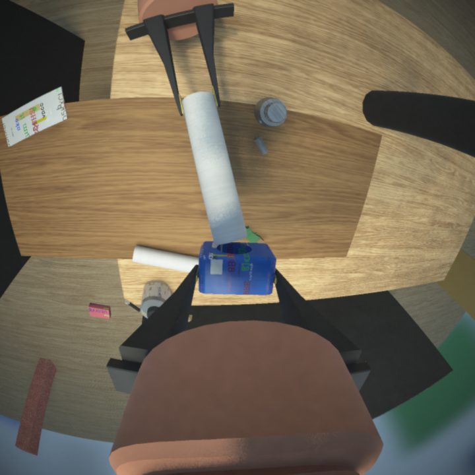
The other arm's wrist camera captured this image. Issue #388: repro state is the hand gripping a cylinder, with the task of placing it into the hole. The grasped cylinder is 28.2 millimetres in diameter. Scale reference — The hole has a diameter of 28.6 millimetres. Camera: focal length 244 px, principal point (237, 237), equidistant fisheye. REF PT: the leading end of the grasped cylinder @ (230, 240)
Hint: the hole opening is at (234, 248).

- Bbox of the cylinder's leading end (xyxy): [214, 235, 247, 244]
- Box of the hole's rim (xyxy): [216, 242, 251, 254]
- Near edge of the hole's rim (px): (234, 254)
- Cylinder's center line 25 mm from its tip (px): (223, 210)
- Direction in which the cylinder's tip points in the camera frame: [0.23, 0.97, 0.11]
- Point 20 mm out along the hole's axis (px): (235, 223)
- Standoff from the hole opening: 0.48 cm
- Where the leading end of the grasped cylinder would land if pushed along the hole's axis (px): (230, 245)

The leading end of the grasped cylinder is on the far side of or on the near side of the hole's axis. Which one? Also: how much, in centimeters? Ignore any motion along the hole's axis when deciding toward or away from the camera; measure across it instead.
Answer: Can't tell exactly from this view: probably between 0.20 cm to the far side and 1.40 cm to the far side. I'd look again from closer, or from another side.

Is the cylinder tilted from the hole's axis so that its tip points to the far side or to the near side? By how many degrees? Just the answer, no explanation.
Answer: Near side, 10°
